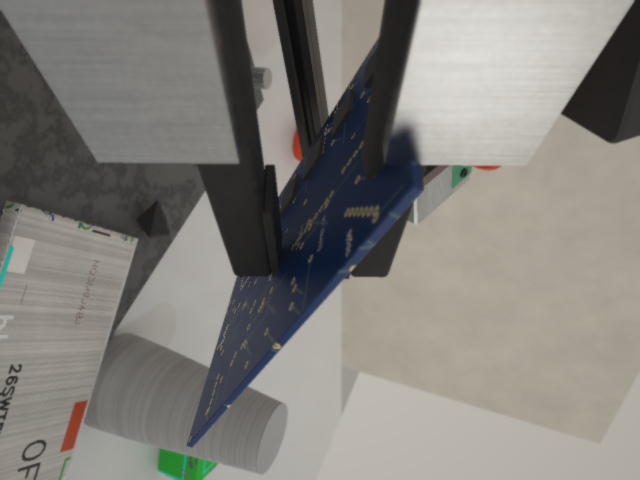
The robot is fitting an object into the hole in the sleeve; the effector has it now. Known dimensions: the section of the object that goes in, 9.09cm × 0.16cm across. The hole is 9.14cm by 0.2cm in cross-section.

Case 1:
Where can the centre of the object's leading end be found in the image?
(307, 154)
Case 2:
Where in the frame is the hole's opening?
(312, 149)
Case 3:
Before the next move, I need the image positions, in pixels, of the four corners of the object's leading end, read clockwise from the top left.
(392, 15), (397, 19), (251, 247), (247, 246)
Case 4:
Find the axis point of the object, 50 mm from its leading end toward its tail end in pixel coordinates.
(281, 286)
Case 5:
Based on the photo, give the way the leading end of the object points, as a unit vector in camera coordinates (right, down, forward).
[0.11, -0.67, 0.74]
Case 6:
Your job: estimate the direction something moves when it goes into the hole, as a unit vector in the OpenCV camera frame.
[0.08, -0.67, 0.74]
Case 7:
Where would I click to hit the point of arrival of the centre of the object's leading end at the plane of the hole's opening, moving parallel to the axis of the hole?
(311, 133)
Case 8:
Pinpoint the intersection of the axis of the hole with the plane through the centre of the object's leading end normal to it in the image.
(309, 171)
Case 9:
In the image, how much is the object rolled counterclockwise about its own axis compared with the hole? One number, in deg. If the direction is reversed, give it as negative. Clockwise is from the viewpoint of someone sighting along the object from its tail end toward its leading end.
-36
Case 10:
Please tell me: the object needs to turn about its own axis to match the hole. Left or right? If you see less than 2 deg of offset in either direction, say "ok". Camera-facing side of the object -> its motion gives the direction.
Left
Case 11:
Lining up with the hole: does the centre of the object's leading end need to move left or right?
Right
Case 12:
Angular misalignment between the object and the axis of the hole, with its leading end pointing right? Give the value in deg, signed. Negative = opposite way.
1
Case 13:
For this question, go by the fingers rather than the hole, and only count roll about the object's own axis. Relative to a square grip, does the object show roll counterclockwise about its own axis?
No
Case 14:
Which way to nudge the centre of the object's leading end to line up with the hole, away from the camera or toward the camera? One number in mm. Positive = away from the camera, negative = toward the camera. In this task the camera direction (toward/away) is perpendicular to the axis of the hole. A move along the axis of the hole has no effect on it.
5.6
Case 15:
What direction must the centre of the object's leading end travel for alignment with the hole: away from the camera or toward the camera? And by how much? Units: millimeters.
Away, 5.6 mm
